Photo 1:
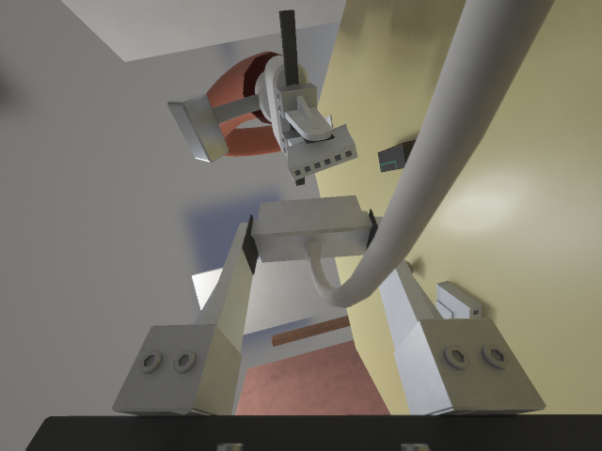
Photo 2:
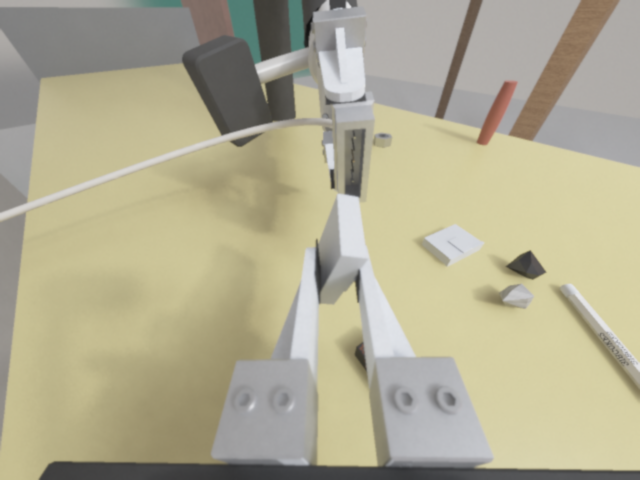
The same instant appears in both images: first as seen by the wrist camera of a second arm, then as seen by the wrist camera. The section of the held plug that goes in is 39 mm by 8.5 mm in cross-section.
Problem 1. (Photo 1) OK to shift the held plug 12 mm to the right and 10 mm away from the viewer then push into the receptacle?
No. That move goes the wrong way. Roll the held plug 18 degrees anticlockwise, as seen from its back end. Shift the held plug 12 mm to the left and 10 mm away from the viewer. Then guide it straight in.

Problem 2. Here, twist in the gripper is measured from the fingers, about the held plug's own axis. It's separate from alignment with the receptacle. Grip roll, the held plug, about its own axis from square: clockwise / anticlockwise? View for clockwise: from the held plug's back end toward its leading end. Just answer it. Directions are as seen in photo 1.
Clockwise
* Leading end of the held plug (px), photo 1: [322, 163]
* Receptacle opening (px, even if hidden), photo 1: [308, 211]
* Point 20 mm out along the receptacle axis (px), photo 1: [306, 188]
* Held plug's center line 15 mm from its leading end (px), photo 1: [319, 151]
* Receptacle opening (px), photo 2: [353, 168]
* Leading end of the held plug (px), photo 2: [334, 226]
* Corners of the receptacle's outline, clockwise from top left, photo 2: [344, 130], [366, 128], [360, 198], [344, 199]
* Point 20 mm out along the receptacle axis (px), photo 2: [357, 197]
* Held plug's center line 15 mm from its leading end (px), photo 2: [335, 254]
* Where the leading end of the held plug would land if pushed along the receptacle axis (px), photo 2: [332, 186]
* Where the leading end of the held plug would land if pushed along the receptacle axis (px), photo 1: [329, 191]

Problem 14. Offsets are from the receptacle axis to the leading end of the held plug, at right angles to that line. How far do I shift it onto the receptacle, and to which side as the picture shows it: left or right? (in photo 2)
12 mm to the right

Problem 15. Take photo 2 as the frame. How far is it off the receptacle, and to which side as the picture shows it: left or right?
12 mm to the left
